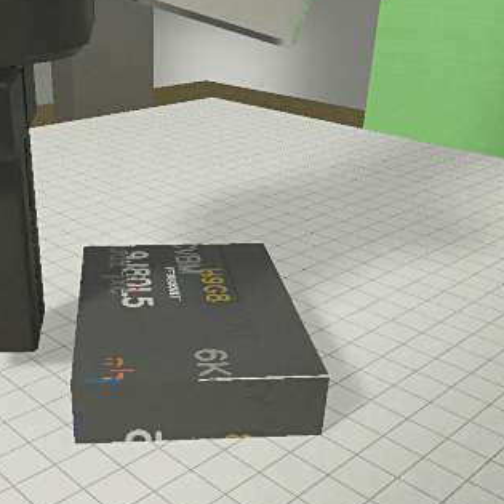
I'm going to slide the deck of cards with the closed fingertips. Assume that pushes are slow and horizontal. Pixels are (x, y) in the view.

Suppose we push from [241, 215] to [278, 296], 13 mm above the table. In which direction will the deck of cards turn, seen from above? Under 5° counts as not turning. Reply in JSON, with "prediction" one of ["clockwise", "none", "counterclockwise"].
{"prediction": "clockwise"}
